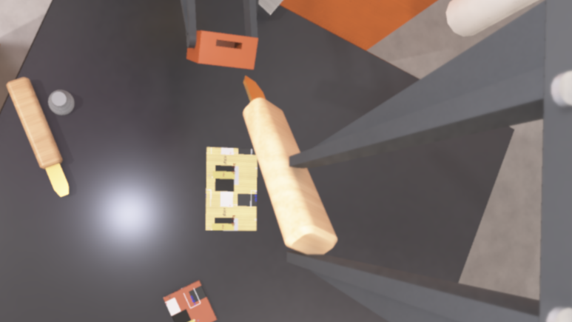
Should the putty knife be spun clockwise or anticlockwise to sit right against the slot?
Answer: anticlockwise

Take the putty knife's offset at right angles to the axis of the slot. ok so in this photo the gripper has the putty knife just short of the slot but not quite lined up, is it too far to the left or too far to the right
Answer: too far to the right

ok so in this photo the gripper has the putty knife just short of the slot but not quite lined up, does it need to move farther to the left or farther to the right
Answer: farther to the left

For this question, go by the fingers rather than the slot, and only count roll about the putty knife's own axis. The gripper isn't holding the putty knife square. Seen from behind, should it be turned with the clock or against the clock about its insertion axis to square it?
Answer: It should be turned against the clock.

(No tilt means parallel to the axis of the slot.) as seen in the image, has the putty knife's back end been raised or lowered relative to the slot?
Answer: it's been lowered.

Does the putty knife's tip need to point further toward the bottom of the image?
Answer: Yes

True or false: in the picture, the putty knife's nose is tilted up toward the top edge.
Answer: True

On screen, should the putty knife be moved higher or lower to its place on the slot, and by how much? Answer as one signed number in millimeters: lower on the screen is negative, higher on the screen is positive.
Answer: +17.7 mm
